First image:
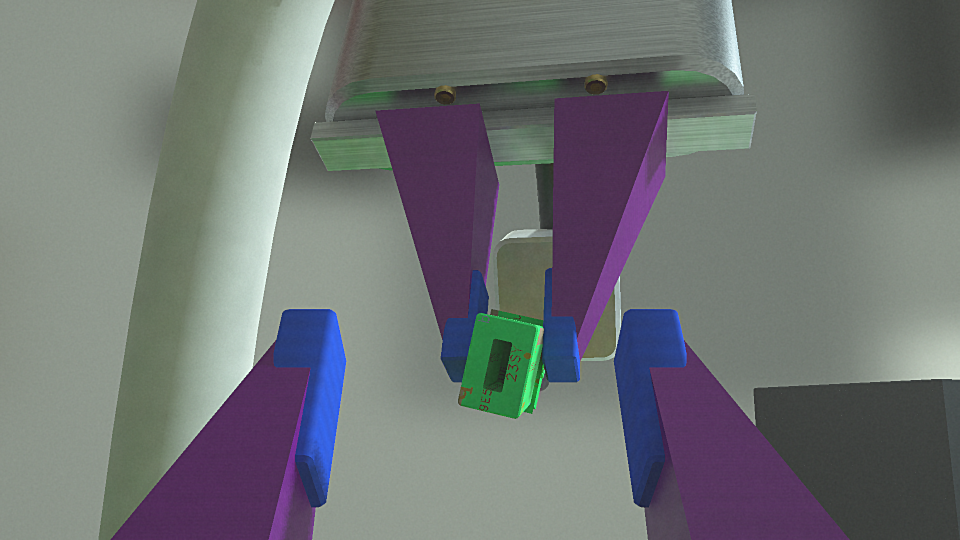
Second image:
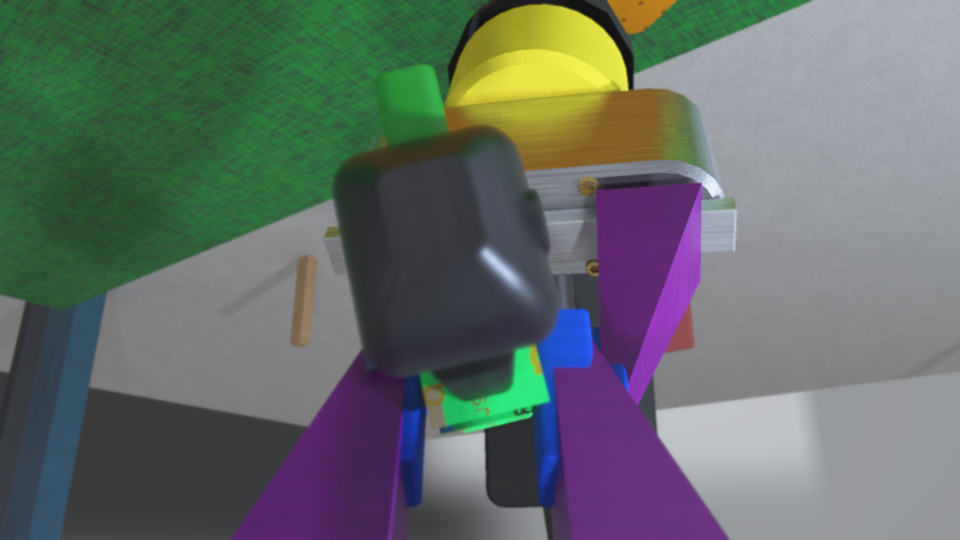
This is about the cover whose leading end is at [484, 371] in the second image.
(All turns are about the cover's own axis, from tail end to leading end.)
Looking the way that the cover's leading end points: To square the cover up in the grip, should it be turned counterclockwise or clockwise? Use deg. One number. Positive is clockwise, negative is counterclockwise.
13
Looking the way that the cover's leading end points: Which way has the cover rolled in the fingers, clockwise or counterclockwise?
Counterclockwise
